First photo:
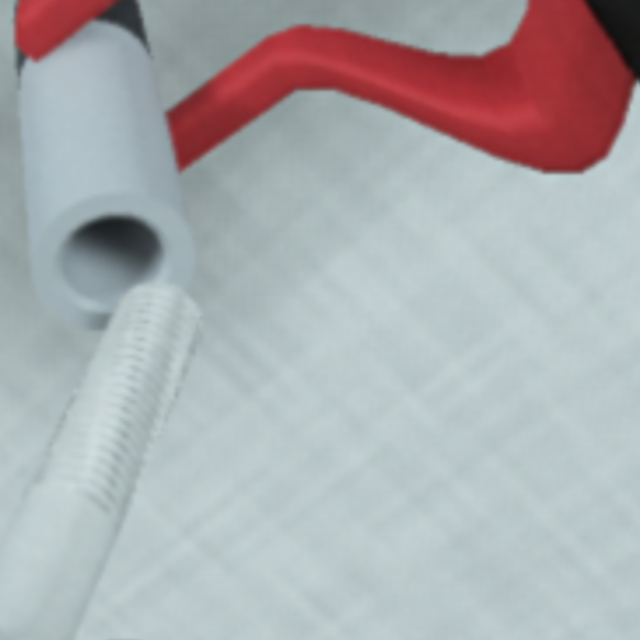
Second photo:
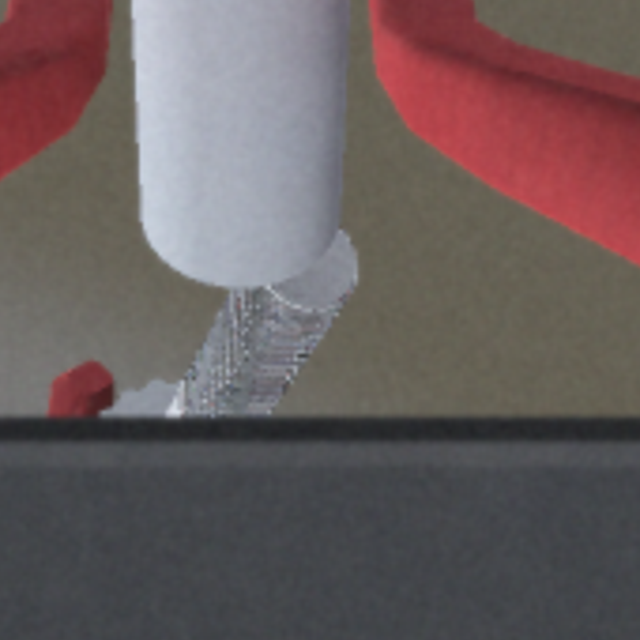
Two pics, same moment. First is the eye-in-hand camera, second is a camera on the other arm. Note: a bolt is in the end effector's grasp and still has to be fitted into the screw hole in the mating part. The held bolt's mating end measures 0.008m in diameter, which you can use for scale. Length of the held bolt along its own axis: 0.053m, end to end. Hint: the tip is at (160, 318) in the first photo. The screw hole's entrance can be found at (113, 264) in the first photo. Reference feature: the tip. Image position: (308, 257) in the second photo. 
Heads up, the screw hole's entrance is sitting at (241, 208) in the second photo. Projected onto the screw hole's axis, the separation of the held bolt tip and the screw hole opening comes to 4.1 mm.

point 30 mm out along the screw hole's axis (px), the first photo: (147, 491)
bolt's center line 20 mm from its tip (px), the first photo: (95, 460)
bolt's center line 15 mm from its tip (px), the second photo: (259, 341)
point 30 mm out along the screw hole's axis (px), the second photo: (241, 470)
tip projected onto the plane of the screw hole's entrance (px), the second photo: (310, 217)
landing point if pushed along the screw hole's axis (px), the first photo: (156, 292)
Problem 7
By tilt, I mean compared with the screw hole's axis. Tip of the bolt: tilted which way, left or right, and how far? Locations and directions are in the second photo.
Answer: 14.2° to the right
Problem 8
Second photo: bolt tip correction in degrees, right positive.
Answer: -14.2
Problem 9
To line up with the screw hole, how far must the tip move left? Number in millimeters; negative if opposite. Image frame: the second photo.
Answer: +5
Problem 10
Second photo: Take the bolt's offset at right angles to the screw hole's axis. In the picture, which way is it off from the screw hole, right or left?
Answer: right
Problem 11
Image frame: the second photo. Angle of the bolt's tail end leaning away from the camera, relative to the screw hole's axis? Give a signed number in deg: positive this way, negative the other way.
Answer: +15.6
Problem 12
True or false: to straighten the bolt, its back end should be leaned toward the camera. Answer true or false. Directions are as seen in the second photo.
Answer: true
